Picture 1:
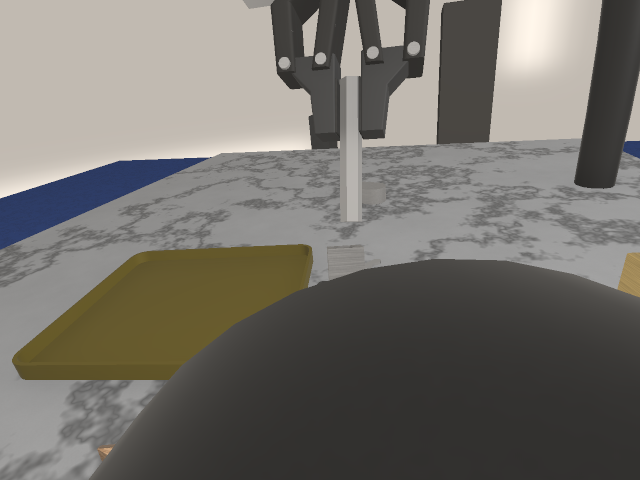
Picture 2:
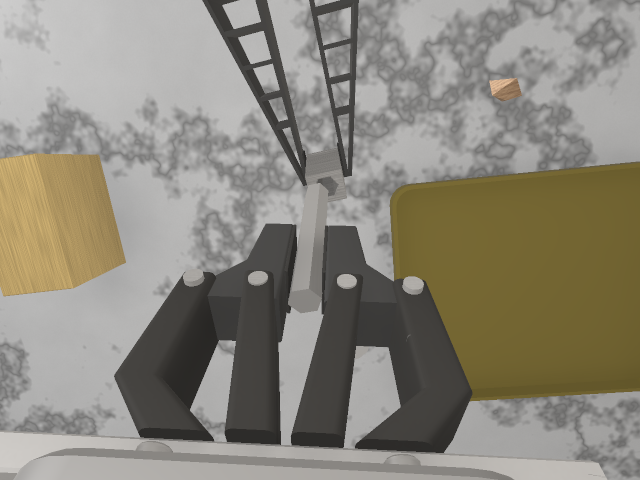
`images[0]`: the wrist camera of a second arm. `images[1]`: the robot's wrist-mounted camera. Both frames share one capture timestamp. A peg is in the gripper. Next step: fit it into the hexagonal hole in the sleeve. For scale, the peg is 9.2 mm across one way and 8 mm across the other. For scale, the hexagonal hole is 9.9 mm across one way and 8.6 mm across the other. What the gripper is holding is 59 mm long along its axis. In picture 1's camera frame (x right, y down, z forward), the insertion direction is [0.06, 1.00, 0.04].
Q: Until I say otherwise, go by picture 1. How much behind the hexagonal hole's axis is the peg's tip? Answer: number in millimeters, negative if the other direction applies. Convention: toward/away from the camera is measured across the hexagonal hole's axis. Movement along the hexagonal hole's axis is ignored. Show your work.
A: Picture 1: leading end at (351, 221), hexagonal hole at (344, 246)
Picture 2: leading end at (316, 193), hexagonal hole at (326, 187)
Let g be the gap along the axis, d the offset away from picture 1's camera, and s the offset to the right in picture 1
s ≈ 3.4 mm
In picture 1 it looks 10.4 mm out along the axis: 1.0 g + 0.08 d = 10.4
In picture 2 it looks 1.8 mm out along the axis: 0.43 g + 0.9 d + 0.09 s = 1.8
Solving: g = 10.7 mm, d = -3.4 mm
Answer: -3.4
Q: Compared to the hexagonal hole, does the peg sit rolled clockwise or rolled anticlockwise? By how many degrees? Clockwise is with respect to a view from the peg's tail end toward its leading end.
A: 2° anticlockwise
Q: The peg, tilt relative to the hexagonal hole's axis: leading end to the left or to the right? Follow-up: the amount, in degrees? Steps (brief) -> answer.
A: Leading end at (351, 221)
50 mm back along its center line: (350, 101)
If it were straight, that would be at (344, 101)
The difference has a component of 6.6 px to the right
At about 2.42 px/mm, that's 6.6 / 2.42 = 2.7 mm
Its tail end leans asin(2.7 / 50) = 3° that way, so its leading end points to the left
Answer: 3° left
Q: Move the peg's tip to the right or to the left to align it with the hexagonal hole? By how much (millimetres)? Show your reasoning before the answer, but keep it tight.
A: Leading end at (351, 221), hexagonal hole at (344, 246)
Gap along the axis ≈ 10.7 mm
Pushed straight in, it lands at (352, 247)
Its miss has a component of 8.1 px to the right
Scale that way ≈ 2.35 px/mm
Offset = 8.1 / 2.35 = 3.4 mm
Answer: 3.4 mm left
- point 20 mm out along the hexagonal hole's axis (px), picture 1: (341, 200)
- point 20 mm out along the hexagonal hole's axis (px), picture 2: (327, 211)
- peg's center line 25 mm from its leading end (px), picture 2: (312, 228)
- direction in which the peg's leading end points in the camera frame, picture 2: [0.05, -0.58, 0.82]
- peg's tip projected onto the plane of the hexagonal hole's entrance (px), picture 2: (317, 181)
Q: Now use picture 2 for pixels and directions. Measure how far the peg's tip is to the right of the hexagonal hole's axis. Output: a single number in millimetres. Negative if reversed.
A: -3.9
